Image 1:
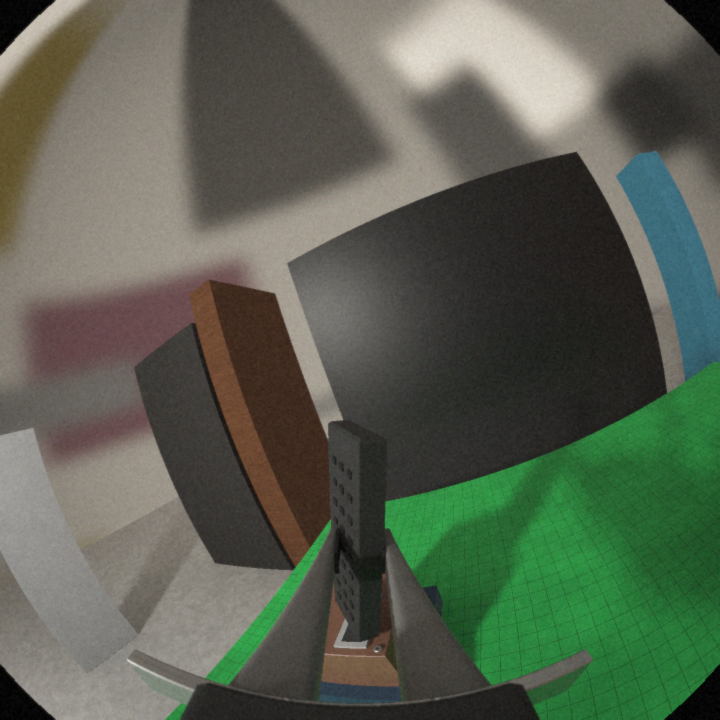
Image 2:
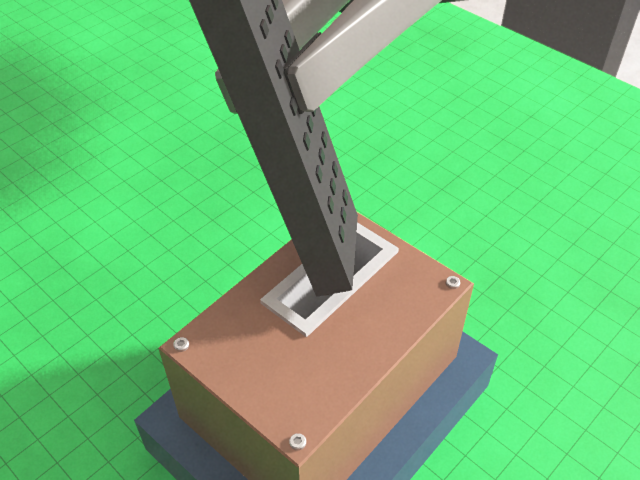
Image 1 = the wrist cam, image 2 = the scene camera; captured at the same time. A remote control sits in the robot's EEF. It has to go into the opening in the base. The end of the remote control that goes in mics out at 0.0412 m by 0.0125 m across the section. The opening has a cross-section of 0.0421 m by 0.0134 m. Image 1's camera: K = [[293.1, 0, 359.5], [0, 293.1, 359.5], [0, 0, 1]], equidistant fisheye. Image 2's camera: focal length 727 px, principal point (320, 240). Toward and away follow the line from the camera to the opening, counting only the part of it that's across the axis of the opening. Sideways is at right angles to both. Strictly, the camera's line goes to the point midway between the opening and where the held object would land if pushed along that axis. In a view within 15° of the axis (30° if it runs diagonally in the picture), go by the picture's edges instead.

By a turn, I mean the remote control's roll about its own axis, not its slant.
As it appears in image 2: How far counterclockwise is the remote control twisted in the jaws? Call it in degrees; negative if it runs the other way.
23
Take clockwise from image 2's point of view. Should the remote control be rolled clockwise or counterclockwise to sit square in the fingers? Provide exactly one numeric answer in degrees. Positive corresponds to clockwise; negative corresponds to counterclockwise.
23
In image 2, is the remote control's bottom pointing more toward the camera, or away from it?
away
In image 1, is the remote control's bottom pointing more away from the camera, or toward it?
away
